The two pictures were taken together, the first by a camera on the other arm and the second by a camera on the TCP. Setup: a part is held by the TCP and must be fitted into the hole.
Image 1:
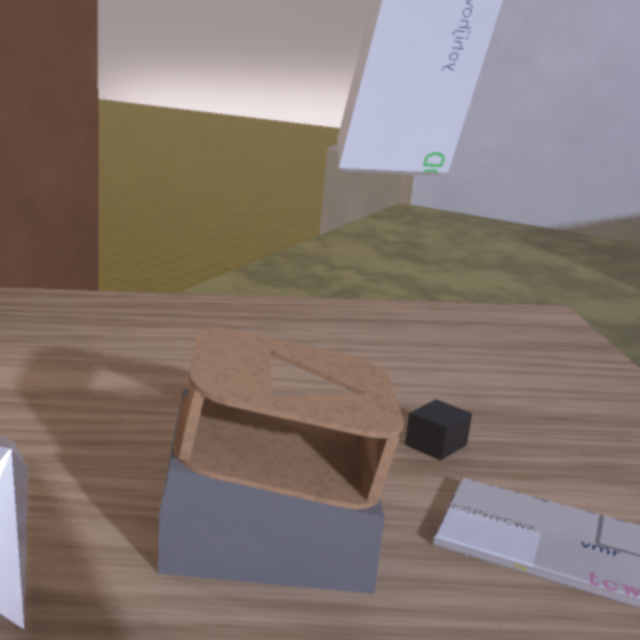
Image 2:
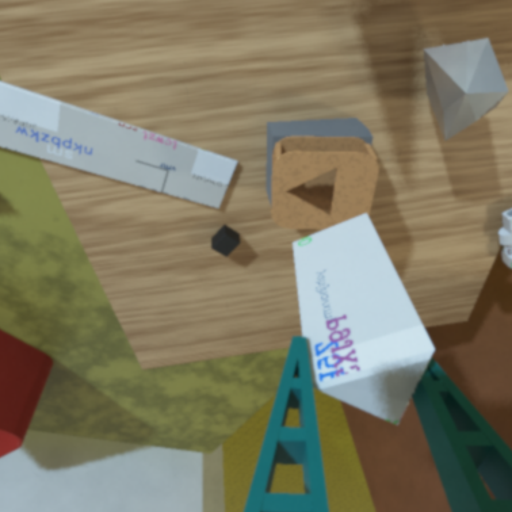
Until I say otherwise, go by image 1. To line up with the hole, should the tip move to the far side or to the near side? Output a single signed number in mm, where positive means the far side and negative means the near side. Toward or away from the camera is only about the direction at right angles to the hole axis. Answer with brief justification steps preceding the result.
Image 1: tip at (373, 163), hole at (303, 379)
Image 2: tip at (335, 243), hole at (317, 192)
Let g be the gap along the axis, d the offset away from image 1's camera, and s the offset to the right in image 1
s ≈ 2.1 mm
In image 1 it looks 57.5 mm out along the axis: 0.92 g + 0.39 d = 57.5
In image 2 it looks 22.7 mm out along the axis: 0.5 g + 0.79 d - 0.35 s = 22.7
Solving: g = 68.2 mm, d = -13.5 mm
Answer: 13.5

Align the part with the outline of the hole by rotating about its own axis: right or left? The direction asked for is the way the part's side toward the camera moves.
right

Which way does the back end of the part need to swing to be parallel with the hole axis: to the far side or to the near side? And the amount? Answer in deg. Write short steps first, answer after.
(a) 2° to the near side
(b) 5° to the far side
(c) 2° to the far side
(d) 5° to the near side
If it were straight, the part would be seen about 81° from end-on
It's seen about 76° from end-on
Its back end leans 81 - 76 = 5° to the near side, so its tip points to the far side
Answer: b
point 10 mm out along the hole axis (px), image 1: (312, 348)
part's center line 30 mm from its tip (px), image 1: (406, 42)
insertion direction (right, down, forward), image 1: [-0.18, 0.91, 0.37]
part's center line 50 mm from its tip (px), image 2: (362, 334)
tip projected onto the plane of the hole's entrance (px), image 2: (320, 171)
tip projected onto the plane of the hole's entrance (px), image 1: (305, 399)
